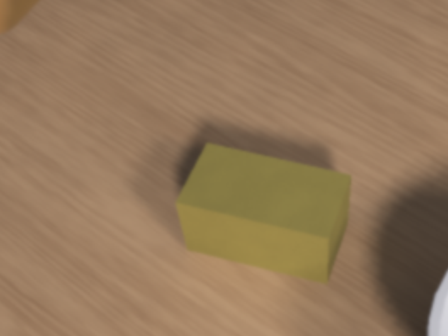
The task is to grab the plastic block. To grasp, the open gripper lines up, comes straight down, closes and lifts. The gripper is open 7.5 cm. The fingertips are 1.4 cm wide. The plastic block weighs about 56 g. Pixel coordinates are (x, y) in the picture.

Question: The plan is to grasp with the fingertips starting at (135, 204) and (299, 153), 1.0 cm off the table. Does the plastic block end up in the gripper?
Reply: No
